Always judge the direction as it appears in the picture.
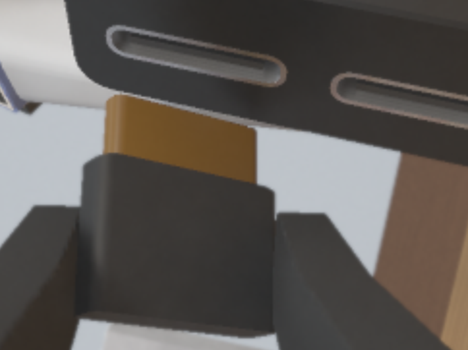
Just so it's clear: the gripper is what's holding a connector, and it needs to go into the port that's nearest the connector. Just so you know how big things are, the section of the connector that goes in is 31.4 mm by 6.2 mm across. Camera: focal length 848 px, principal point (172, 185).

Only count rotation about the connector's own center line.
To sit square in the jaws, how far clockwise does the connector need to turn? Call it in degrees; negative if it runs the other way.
-30
